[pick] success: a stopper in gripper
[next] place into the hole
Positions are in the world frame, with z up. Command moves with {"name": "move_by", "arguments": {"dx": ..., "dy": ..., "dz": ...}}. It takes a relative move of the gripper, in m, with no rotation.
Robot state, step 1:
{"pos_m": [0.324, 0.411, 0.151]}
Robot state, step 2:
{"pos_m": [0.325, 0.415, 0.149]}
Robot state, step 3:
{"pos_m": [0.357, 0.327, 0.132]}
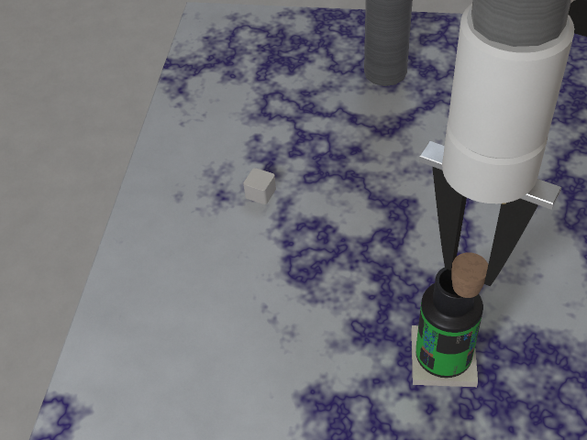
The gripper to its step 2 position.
{"name": "move_by", "arguments": {"dx": -0.032, "dy": 0.088, "dz": 0.017}}

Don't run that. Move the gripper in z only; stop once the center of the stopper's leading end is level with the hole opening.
{"name": "move_by", "arguments": {"dx": 0.000, "dy": 0.000, "dz": -0.002}}

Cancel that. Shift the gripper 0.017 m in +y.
{"name": "move_by", "arguments": {"dx": 0.000, "dy": 0.017, "dz": 0.000}}
